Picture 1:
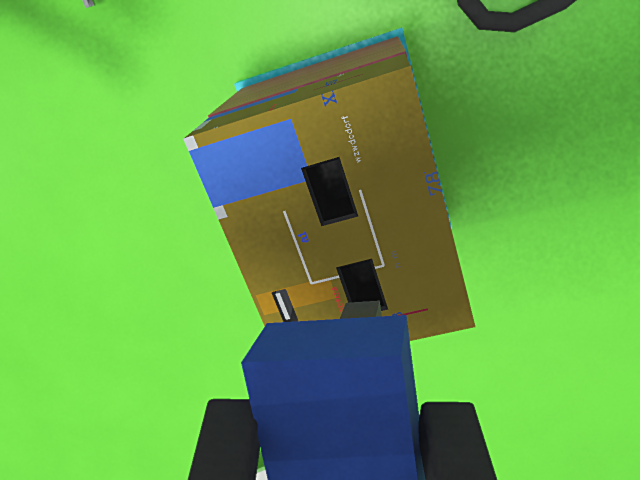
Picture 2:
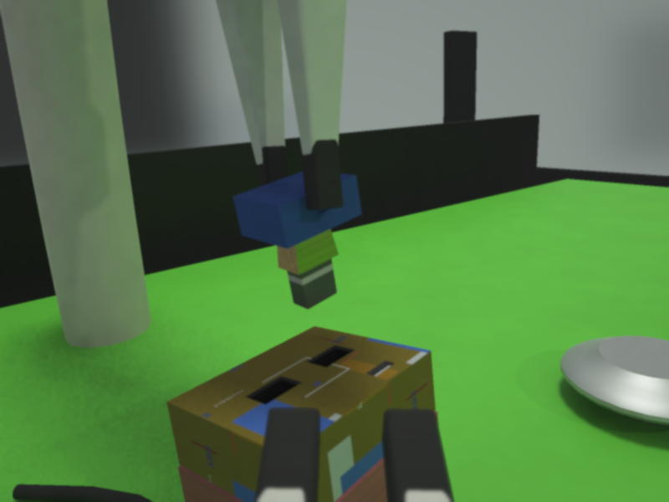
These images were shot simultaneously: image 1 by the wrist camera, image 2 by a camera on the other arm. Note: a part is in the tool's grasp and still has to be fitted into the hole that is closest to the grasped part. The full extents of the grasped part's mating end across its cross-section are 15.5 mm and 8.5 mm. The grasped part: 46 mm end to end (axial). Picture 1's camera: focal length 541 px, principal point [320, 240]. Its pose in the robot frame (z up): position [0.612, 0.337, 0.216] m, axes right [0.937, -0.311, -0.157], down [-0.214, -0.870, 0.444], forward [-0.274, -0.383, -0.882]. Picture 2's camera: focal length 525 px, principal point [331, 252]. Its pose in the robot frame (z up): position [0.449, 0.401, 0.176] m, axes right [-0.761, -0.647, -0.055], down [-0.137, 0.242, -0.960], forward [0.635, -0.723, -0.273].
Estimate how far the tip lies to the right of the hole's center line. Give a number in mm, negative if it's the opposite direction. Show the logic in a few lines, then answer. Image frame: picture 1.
Tip at [367, 328], hole at [362, 288]
Gap along the axis ≈ 24.6 mm
Pushed straight in, it lands at [367, 280]
Its miss has a component of 5.0 px to the right
Scale that way ≈ 3.41 px/mm
Offset = 5.0 / 3.41 = 1.5 mm
Answer: +1.5

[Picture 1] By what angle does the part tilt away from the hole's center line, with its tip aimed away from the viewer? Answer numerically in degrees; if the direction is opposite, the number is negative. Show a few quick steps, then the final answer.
Tip at [367, 328]
30 mm back along its center line: [348, 397]
If it were straight, that would be at [366, 413]
The difference has a component of 14.1 px toward the viewer
At about 3.84 px/mm, that's 14.1 / 3.84 = 3.7 mm
Its tail end leans asin(3.7 / 30) = 7° that way, so its tip points away from the viewer
Answer: +7

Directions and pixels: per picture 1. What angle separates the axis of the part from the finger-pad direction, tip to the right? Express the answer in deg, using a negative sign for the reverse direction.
+11

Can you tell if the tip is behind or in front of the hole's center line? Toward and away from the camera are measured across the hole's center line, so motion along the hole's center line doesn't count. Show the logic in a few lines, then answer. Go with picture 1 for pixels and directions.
Picture 1: tip at [367, 328], hole at [362, 288]
Picture 2: tip at [315, 298], hole at [330, 355]
Let g be the gap along the axis, d the offset away from picture 1's camera, and s the offset to the right in picture 1
s ≈ 1.5 mm
In picture 1 it looks 10.0 mm out along the axis: 0.51 g + 0.86 d - 0.01 s = 10.0
In picture 2 it looks 22.4 mm out along the axis: 0.91 g + 0.2 d + 0.35 s = 22.4
Solving: g = 24.7 mm, d = -3.0 mm
Answer: in front

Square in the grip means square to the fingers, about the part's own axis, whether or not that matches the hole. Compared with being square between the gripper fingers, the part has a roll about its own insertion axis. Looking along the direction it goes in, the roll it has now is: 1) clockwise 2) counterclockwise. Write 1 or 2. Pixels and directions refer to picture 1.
2

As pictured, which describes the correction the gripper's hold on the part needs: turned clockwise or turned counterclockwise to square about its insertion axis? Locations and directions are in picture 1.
It needs to be turned clockwise.

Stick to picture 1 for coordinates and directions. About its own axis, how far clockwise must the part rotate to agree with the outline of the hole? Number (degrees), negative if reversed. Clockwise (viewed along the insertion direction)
-8

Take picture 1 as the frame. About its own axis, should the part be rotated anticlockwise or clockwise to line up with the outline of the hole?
anticlockwise

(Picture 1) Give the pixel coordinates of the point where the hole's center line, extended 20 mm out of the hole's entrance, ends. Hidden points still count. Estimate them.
[361, 327]

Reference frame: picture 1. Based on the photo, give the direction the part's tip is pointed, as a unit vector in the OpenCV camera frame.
[0.20, -0.31, 0.93]

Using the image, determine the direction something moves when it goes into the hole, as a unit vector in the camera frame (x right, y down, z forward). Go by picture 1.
[0.08, -0.43, 0.90]

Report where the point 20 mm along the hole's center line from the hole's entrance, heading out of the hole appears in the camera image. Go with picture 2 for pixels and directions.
[325, 308]

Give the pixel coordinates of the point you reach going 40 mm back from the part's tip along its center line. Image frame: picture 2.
[297, 201]

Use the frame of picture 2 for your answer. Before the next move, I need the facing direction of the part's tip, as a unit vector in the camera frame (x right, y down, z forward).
[0.15, 0.91, 0.38]

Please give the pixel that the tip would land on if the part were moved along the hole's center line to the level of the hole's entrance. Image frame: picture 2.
[323, 356]
